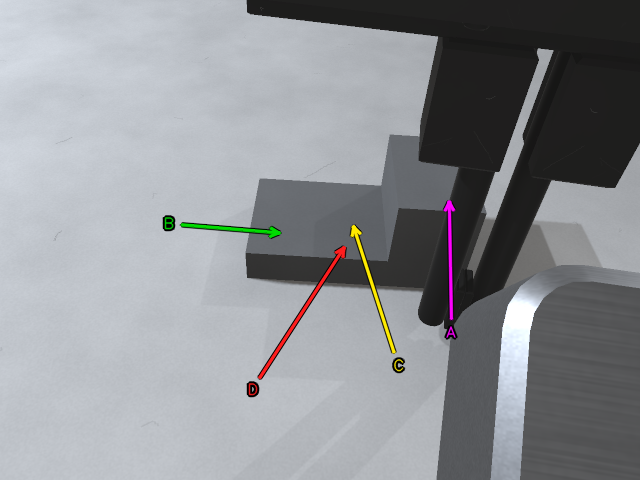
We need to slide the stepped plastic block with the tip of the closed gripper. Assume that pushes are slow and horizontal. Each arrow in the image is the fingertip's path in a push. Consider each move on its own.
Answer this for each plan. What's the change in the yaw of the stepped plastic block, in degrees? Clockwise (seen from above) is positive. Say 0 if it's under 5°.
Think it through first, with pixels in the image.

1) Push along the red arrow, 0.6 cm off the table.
Center of mass: [382, 218]
Path: [259, 377] to [343, 247]
Looking along the push, its line passes 0.9 cm left of the center of mass.
Pushing on the left turns it clockwise.
Answer: 13

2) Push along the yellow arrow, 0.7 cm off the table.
Center of mass: [382, 218]
Path: [393, 352] to [353, 226]
Looking along the push, its line passes 1.0 cm left of the center of mass.
Pushing on the left turns it clockwise.
Answer: 19
